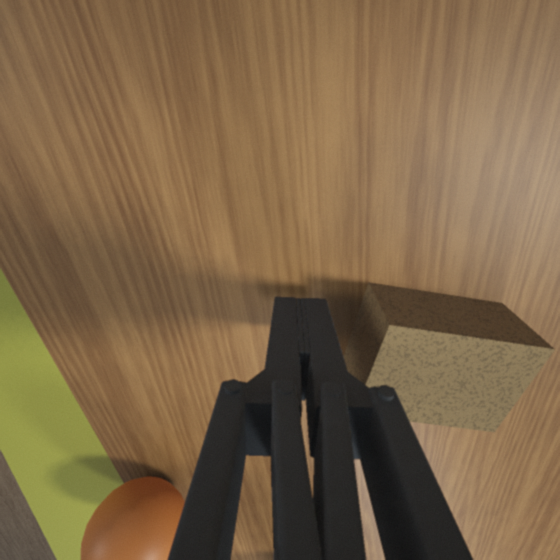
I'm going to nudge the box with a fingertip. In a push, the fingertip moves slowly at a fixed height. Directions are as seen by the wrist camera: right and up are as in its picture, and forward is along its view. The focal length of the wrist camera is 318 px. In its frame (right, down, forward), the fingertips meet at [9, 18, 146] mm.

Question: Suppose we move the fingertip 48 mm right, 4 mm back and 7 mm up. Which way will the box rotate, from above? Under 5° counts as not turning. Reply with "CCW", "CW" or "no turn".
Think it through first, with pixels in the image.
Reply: The push goes from [298, 319] to [407, 306].
In the image, it goes mostly right.
The center of mass is at [430, 356]. Projected to the push's height, it's at [425, 347].
The push's line passes above the center of mass.
Pushing right, above the center of mass, turns it clockwise.
Answer: CW
